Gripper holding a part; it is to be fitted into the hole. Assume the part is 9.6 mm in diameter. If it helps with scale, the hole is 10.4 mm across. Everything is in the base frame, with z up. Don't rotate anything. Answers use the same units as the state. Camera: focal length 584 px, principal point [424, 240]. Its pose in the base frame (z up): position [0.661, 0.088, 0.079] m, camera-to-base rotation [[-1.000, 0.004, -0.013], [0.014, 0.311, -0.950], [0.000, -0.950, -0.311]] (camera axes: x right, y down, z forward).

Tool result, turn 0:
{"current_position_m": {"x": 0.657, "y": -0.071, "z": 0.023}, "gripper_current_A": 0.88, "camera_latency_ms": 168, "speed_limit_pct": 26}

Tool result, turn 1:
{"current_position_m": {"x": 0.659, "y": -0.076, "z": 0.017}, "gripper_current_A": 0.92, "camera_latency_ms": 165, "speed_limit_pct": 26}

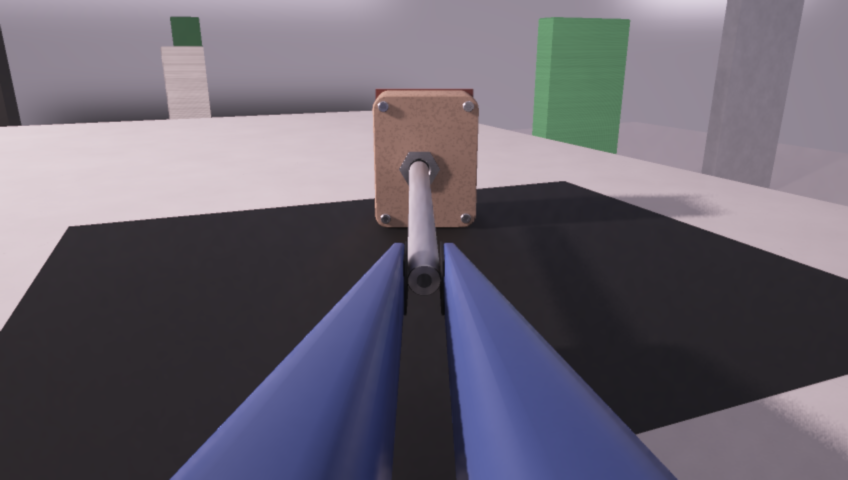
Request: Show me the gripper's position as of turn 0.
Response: {"x": 0.657, "y": -0.071, "z": 0.023}
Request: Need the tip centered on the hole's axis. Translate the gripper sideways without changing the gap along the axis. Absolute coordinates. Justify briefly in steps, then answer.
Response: Now at {"x": 0.659, "y": -0.076, "z": 0.017}
Move by {"x": 0.000, "y": 0.000, "z": -0.001}
x: 0.659 + 0.000 = 0.659
y: -0.076 + 0.000 = -0.076
z: 0.017 - 0.001 = 0.016
Answer: {"x": 0.659, "y": -0.076, "z": 0.016}
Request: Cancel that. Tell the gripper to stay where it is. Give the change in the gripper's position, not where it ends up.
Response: {"x": 0.000, "y": 0.000, "z": 0.000}
